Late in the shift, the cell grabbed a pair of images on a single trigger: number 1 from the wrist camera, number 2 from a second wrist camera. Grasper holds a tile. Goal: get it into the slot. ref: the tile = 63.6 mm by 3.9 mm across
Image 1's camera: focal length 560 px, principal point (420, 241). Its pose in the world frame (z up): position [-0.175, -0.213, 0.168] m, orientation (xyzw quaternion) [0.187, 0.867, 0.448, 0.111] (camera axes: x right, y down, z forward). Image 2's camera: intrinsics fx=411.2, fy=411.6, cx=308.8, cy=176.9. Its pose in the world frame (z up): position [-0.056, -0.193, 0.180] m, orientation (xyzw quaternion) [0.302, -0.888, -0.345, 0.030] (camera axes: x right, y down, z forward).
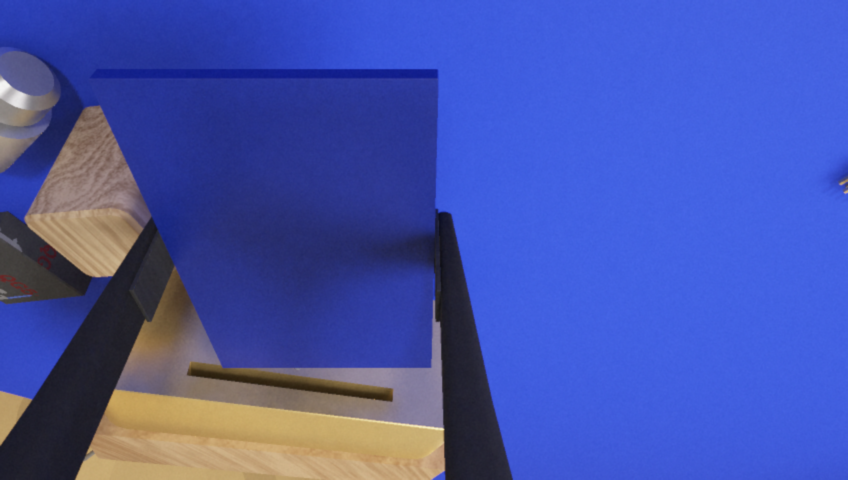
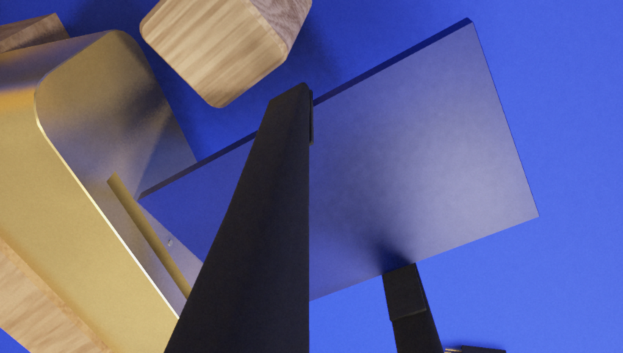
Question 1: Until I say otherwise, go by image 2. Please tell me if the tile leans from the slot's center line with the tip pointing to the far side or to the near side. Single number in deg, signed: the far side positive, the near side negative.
7
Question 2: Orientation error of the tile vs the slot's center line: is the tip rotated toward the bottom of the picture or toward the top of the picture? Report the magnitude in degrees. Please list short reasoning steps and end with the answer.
Tip at (208, 262)
50 mm back along its center line: (344, 202)
If it were straight, that would be at (360, 258)
The difference has a component of 55.1 px toward the top of the picture
At about 3.45 px/mm, that's 55.1 / 3.45 = 16.0 mm
Its tail end leans asin(16.0 / 50) = 19° that way, so its tip points toward the bottom of the picture
=> down, 19°
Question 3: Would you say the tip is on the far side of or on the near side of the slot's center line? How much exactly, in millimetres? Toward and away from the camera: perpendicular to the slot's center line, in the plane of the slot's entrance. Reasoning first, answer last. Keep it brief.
Image 2: tip at (208, 262), slot at (163, 255)
Image 1: tip at (328, 362), slot at (295, 382)
Let g be the gap along the axis, d the offset away from image 2's camera, and s the offset downward in image 2
s ≈ 2.9 mm
In image 2 it looks 14.0 mm out along the axis: 0.82 g + 0.58 d - 0.01 s = 14.0
In image 1 it looks 7.6 mm across the axis (right is positive): 0.63 d + 0.77 s = 7.6
Solving: g = 11.1 mm, d = 8.5 mm
=> far side, 8.5 mm
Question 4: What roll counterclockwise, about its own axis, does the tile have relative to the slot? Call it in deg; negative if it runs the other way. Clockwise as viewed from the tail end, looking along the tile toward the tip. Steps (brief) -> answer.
Across its tip, its midline runs from (138, 197) to (263, 314)
Matched to the slot, that would run from (138, 197) to (263, 314)
So it's rolled about 0°
=> 0
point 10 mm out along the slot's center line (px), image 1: (298, 370)
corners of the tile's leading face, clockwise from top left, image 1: (226, 357), (431, 357), (431, 368), (222, 368)
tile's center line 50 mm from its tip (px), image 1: (303, 251)
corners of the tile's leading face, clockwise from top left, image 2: (140, 192), (263, 309), (262, 319), (136, 201)
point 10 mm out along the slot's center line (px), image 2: (191, 254)
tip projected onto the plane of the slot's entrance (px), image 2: (178, 263)
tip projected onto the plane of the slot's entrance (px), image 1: (322, 375)
